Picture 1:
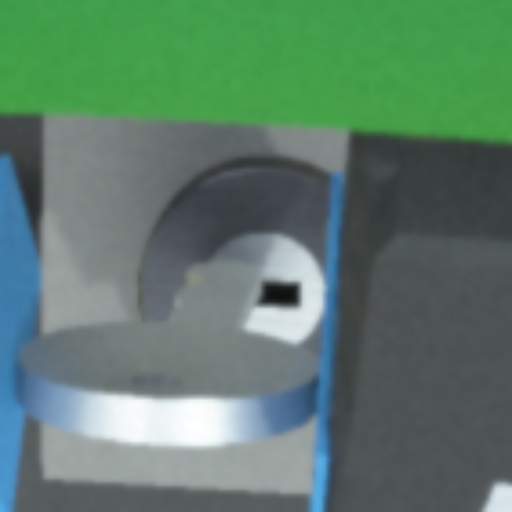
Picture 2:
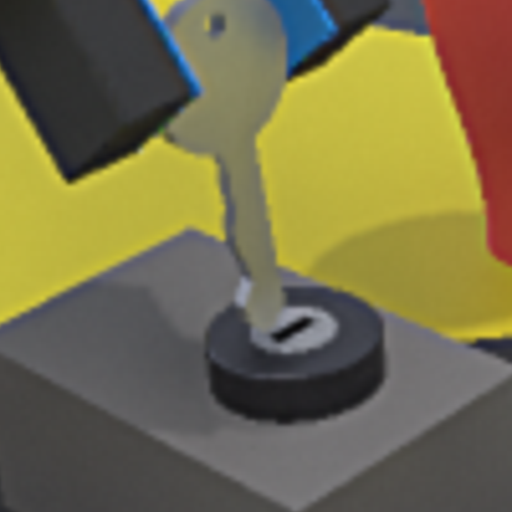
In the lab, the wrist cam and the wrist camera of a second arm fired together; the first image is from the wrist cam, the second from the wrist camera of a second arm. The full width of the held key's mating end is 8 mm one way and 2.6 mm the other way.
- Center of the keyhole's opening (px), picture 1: (263, 293)
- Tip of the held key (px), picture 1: (229, 272)
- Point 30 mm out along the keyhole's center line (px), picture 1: (248, 372)
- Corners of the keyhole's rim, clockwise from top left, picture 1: (225, 277), (301, 281), (300, 309), (224, 305)
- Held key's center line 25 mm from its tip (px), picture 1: (200, 322)
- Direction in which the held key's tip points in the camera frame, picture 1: [0.12, -0.33, 0.94]
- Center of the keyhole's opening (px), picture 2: (293, 329)
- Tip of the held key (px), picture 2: (264, 327)
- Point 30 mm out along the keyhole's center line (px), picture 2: (276, 162)
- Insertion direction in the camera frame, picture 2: [0.08, 0.91, 0.41]
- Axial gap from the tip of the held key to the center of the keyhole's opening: 1.3 mm
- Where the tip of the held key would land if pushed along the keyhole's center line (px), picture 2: (264, 334)
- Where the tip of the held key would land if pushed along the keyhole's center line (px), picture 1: (230, 269)
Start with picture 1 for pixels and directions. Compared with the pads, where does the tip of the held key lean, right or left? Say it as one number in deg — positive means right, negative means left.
+3
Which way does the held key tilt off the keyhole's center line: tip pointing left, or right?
Right
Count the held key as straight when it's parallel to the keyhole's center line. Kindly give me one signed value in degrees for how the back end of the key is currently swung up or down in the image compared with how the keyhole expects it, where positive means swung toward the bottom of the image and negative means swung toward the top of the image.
-2°
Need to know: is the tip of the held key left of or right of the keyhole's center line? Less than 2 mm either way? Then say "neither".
Left
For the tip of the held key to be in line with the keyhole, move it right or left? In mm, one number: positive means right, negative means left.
+3.8
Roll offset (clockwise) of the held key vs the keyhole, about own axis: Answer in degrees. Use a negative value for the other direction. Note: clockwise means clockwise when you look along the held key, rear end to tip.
+1
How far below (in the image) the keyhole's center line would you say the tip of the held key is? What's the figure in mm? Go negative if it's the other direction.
-2.7
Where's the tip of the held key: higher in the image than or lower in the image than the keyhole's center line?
Higher
